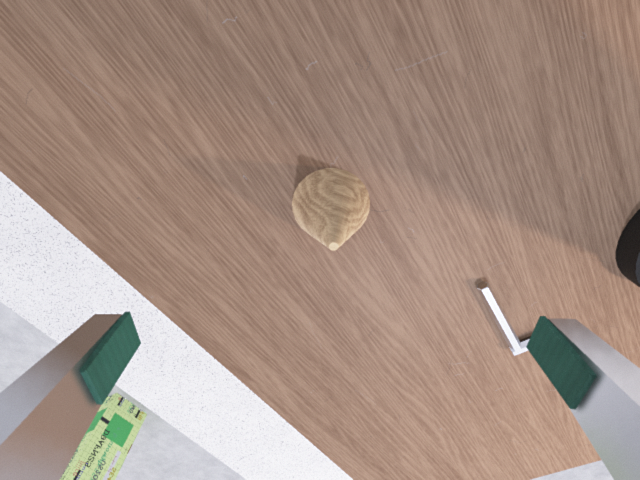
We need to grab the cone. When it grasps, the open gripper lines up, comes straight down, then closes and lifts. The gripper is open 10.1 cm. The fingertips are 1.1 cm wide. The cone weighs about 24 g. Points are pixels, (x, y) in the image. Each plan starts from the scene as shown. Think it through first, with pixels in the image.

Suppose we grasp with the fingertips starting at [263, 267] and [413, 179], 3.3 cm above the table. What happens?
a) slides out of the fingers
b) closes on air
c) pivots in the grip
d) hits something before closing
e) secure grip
Way in: clear.
The fingers overlap it by 2.0 cm from their tips.
Width at the pads: 2.1 cm
Once gripped, the pads press on it about 25° from head-on.
Weight: about 24 g
Center of mass: [331, 215], 0.1 cm horizontally from the middle of where it's gripped
The pads can hold that.
Answer: e

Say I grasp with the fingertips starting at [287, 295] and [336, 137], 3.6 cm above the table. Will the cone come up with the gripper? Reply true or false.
Way in: clear.
The fingers overlap it by 0.3 cm from their tips.
They meet a corner or a slope.
That's too steep for friction to hold.
Answer: false
